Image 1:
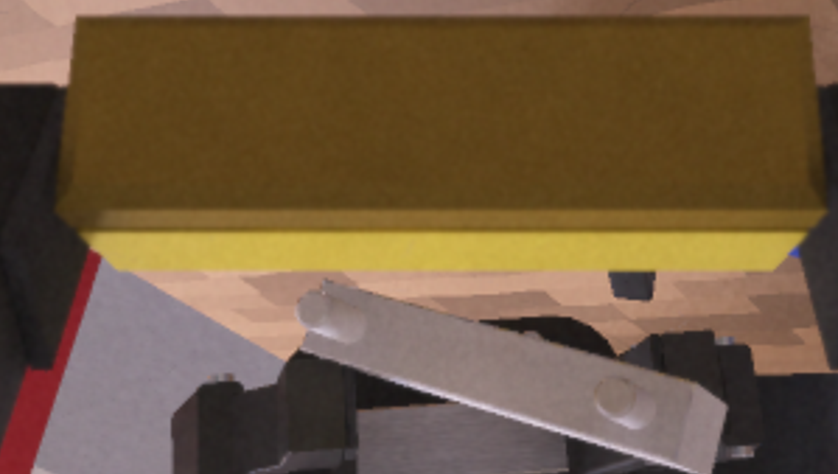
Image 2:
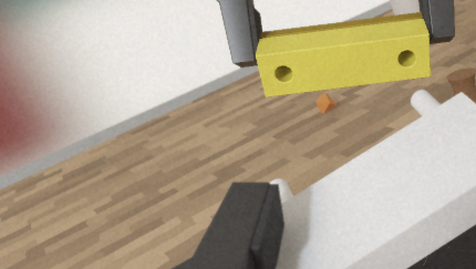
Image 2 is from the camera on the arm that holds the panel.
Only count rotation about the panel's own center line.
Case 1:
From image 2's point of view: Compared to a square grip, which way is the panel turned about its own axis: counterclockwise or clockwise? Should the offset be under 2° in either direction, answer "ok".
counterclockwise

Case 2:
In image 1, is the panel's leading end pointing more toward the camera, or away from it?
toward

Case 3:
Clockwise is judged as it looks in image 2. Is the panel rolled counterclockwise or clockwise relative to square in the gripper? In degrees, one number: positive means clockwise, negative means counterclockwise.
-23

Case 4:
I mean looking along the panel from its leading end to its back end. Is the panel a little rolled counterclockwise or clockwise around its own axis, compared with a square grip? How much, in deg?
23° clockwise
